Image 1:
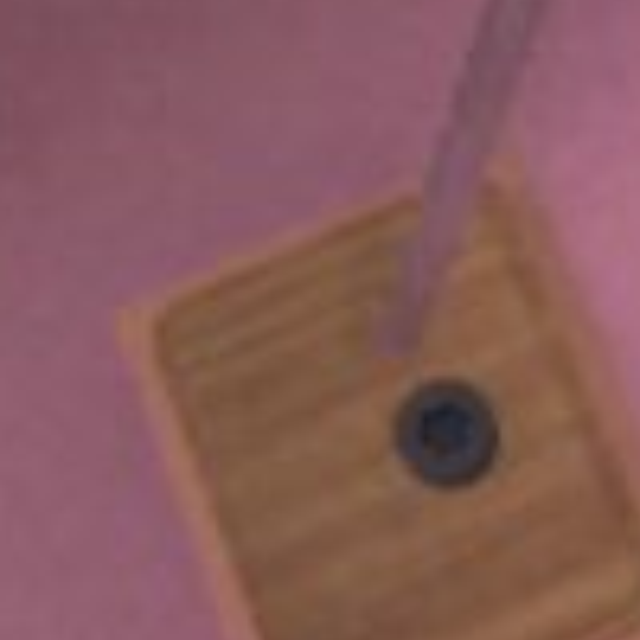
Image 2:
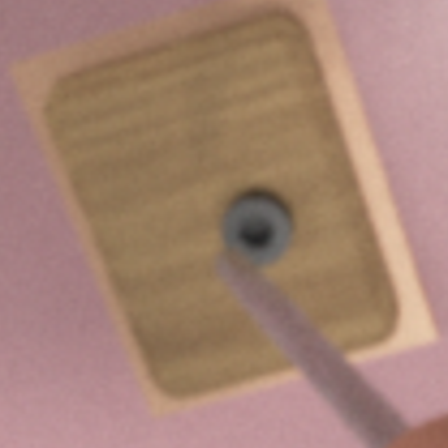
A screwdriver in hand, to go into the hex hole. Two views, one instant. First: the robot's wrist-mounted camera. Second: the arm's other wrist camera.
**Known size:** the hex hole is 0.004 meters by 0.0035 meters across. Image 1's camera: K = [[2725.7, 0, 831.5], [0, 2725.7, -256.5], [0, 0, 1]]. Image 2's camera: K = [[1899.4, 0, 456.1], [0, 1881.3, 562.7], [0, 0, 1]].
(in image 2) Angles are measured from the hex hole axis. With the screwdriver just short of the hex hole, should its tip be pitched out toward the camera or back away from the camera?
Out toward the camera
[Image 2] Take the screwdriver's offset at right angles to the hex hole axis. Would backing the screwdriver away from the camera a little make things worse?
No
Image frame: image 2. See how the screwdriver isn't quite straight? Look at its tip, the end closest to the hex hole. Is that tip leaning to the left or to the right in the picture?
Left
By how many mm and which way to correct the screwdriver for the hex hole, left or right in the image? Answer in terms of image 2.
2 mm right
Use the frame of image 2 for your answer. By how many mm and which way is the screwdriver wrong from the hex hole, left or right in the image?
2 mm left
